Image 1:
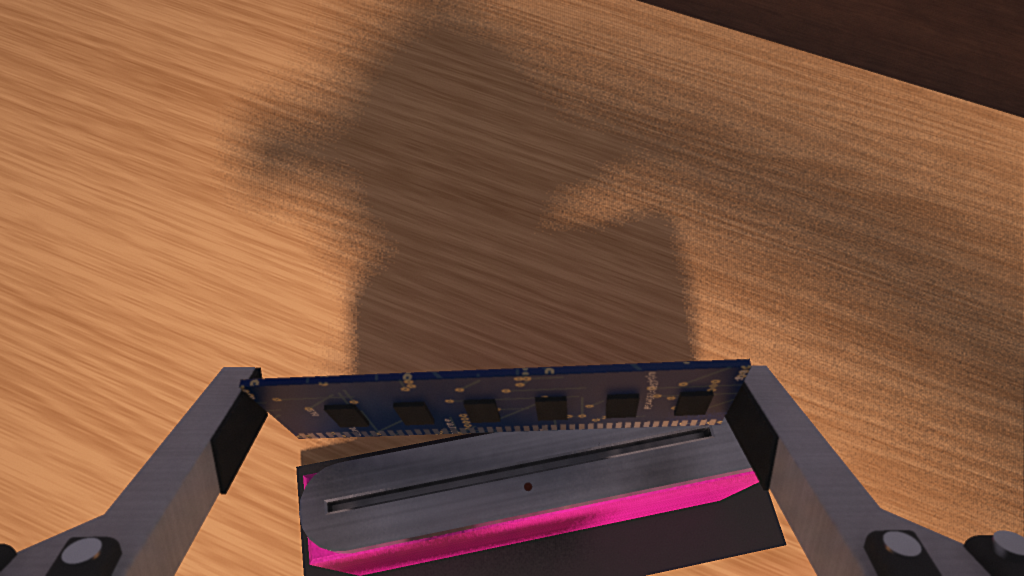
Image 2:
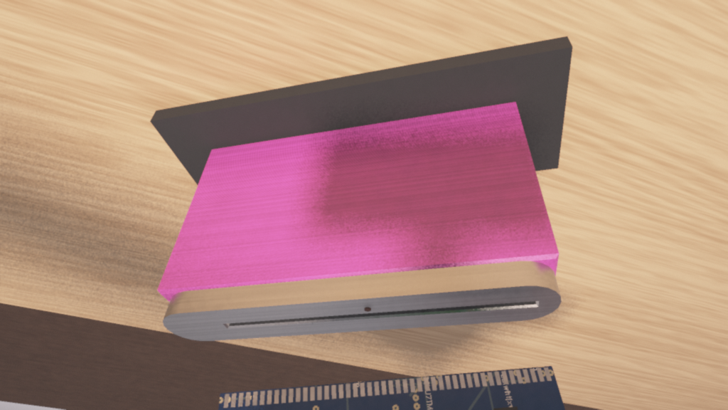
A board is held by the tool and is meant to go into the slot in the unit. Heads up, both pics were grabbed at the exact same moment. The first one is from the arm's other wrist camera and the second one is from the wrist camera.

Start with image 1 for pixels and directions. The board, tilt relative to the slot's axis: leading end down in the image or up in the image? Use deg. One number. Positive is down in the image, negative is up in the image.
4.9

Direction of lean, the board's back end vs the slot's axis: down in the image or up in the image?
up

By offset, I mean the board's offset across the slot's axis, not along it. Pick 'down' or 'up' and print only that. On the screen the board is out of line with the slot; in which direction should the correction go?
down

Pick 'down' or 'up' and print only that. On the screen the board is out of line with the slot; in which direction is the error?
up

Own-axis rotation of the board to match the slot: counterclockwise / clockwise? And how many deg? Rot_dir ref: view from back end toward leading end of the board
counterclockwise, 10.7 deg

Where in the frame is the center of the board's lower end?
[505, 428]

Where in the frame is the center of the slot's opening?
[524, 468]

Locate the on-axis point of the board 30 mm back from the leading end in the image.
[489, 377]

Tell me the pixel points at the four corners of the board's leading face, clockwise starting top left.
[310, 432], [708, 418], [709, 425], [309, 438]

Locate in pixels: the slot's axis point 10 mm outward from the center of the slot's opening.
[525, 460]

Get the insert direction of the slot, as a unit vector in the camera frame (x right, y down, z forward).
[-0.02, 0.41, 0.91]

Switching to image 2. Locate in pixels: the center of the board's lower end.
[386, 380]

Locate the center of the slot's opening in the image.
[371, 315]

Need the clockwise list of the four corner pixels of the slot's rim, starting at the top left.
[229, 324], [530, 302], [530, 306], [233, 327]

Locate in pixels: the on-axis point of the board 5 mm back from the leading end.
[388, 398]

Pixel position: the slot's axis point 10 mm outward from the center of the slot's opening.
[369, 348]

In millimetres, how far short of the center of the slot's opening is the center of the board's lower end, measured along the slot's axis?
16.8 mm

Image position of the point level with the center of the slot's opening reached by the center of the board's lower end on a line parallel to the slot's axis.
[387, 324]

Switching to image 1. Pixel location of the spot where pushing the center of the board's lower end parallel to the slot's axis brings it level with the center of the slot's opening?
[504, 444]

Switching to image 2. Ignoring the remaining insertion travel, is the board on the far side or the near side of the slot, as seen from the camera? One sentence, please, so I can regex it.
It is on the far side.

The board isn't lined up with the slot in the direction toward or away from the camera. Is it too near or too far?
Too far
